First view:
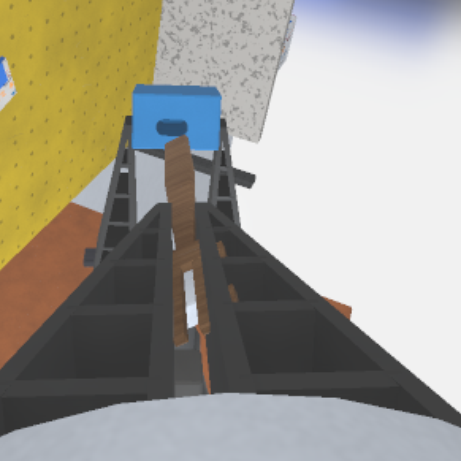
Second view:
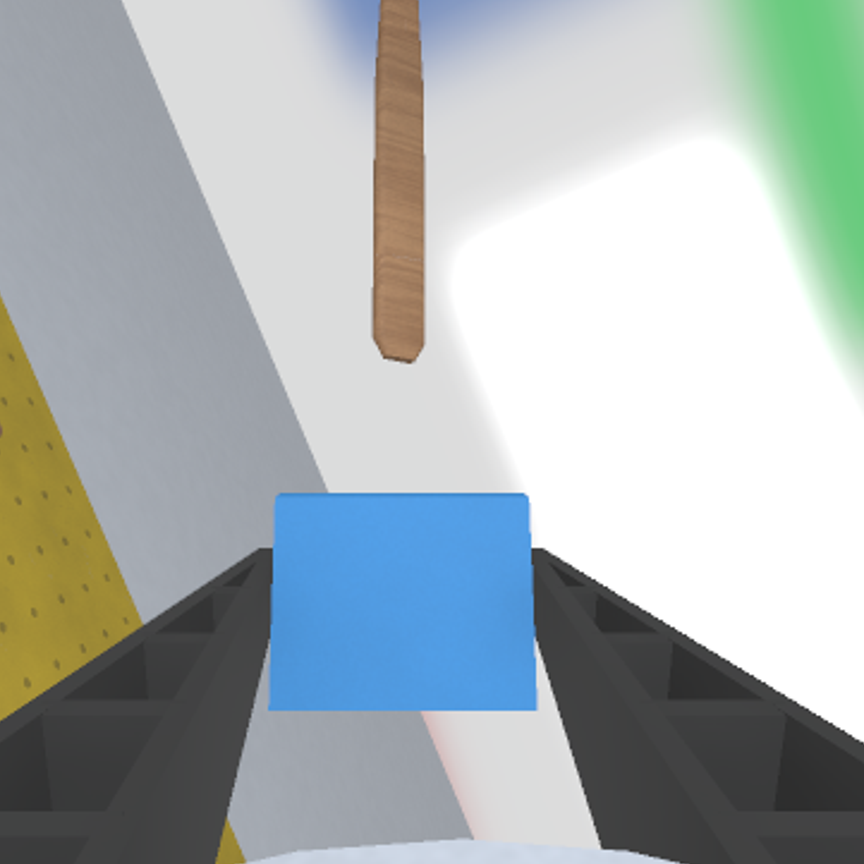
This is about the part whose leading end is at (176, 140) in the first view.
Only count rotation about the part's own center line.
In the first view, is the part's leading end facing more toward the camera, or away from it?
Away
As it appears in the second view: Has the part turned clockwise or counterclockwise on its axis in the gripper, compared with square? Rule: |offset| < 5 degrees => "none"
Clockwise
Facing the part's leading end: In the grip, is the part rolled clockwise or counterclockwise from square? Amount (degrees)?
Clockwise, 24 degrees
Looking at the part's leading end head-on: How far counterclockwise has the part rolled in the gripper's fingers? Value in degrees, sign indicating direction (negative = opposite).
-24
